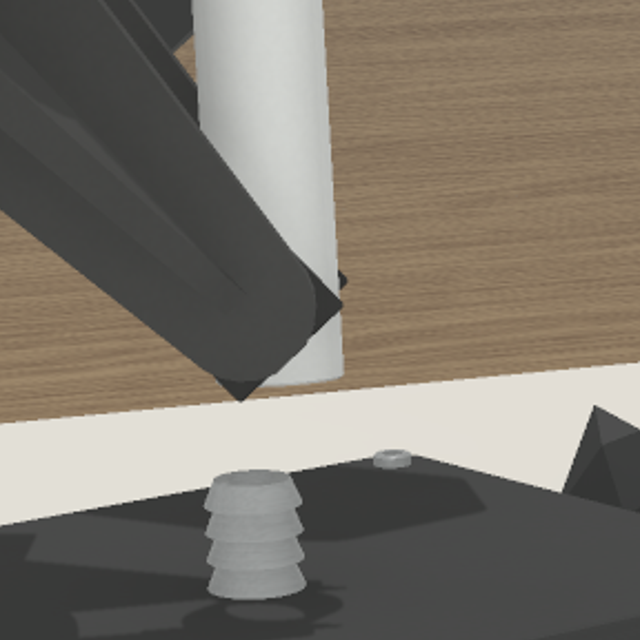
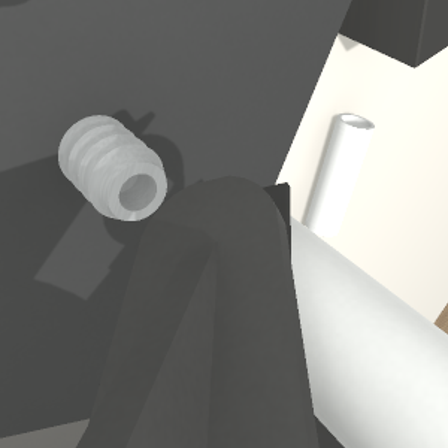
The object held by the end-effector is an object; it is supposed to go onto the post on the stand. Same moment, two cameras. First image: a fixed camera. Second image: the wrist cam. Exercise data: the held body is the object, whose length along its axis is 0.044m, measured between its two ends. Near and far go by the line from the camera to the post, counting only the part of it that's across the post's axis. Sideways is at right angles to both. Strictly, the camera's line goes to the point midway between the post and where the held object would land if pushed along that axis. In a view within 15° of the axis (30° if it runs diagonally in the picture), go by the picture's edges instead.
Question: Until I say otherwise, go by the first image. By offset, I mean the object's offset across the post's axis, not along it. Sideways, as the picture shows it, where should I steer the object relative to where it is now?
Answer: Further left
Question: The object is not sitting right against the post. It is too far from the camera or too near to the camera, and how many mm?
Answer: Too near to the camera, by 4.3 mm.
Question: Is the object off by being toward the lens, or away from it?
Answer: Toward the lens, 4.3 mm.
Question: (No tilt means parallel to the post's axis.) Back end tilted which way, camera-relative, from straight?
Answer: Away from the camera.
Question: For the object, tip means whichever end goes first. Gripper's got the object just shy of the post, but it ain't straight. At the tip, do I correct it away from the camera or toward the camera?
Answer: Away
